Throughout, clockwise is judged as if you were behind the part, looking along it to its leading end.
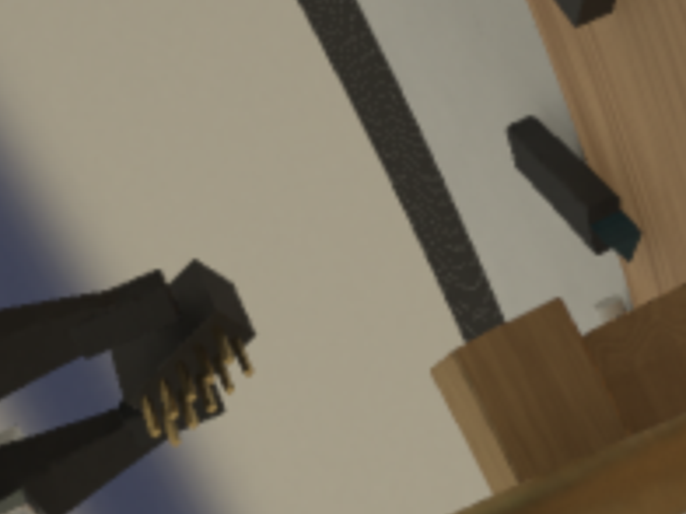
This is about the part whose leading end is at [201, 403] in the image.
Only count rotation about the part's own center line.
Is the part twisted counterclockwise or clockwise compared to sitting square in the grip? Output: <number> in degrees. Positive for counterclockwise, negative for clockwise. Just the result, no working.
-28
